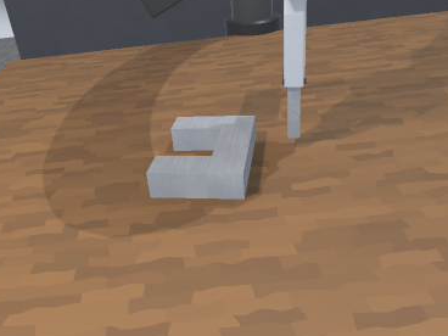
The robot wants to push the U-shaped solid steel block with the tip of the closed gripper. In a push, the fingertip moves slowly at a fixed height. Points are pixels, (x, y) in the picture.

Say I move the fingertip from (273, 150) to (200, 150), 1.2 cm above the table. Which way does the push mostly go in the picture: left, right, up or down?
left

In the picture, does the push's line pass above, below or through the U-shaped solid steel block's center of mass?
Through it

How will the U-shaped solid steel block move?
It slides along with almost no turn.
